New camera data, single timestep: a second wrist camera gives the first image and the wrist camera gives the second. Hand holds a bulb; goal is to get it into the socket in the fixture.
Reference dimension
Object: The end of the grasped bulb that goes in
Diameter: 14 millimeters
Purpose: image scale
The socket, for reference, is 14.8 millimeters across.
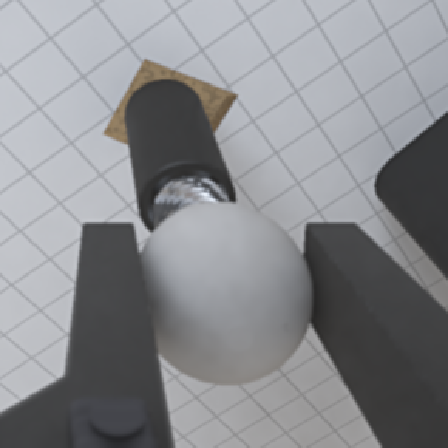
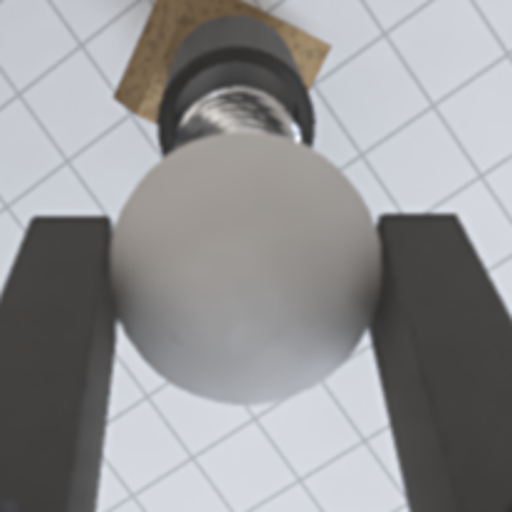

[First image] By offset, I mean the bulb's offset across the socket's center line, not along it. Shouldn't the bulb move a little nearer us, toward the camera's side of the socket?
No
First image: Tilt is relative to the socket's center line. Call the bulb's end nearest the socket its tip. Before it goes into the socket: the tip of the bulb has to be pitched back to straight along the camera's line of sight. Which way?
Toward the lens
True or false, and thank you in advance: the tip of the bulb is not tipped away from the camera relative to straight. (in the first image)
False
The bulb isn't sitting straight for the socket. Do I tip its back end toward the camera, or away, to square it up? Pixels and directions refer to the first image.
Away
